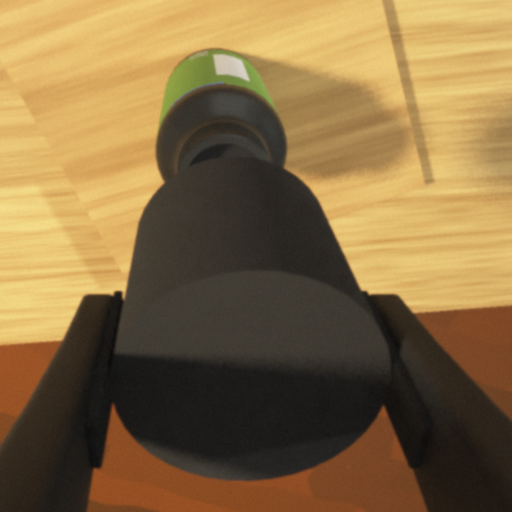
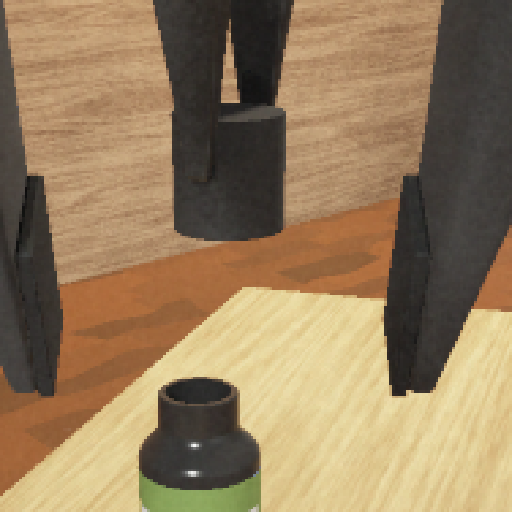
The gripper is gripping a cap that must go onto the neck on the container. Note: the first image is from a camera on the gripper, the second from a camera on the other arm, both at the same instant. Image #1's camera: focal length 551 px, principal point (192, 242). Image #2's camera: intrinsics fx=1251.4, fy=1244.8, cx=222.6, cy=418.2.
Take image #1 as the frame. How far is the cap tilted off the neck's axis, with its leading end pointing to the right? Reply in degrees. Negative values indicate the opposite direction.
0
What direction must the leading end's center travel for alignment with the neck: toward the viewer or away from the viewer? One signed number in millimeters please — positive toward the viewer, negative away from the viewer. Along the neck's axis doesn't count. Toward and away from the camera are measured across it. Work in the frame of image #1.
-9.0
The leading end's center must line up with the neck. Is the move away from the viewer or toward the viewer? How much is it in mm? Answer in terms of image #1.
away, 9.0 mm
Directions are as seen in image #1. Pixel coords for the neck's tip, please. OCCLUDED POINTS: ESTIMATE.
(225, 181)
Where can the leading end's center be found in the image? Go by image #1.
(231, 246)
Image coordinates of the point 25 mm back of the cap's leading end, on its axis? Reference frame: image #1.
(246, 365)
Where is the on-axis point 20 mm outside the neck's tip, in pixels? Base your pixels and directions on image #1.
(230, 222)
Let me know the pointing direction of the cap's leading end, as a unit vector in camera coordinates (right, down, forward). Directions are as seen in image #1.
[0.00, -0.49, 0.87]
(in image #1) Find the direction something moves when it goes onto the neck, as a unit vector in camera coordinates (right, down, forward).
[0.00, -0.49, 0.87]
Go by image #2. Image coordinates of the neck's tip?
(198, 390)
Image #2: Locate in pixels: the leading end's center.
(229, 227)
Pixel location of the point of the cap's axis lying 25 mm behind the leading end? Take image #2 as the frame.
(228, 126)
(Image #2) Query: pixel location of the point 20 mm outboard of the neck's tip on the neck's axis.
(196, 319)
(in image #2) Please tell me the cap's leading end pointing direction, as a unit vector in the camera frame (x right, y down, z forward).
[0.01, 0.92, 0.39]
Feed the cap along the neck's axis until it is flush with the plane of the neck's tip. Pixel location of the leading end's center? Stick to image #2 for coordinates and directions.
(231, 393)
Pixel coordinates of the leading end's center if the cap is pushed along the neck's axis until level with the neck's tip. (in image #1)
(218, 143)
